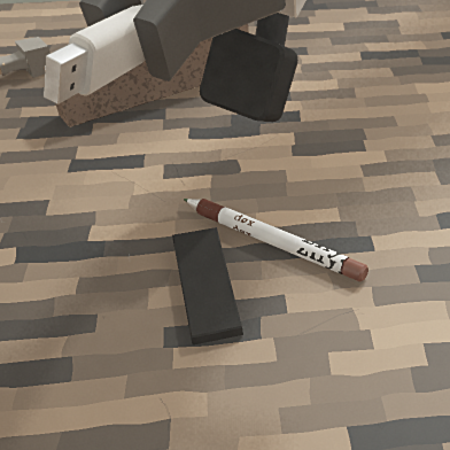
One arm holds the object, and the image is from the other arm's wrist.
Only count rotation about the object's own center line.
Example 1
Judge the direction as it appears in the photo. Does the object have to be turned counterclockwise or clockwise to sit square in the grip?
counterclockwise
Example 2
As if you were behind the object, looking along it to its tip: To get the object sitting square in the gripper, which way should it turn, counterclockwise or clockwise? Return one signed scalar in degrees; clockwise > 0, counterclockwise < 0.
+11
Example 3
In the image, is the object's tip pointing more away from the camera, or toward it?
toward
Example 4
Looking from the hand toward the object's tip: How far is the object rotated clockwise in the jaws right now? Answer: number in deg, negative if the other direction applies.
-11
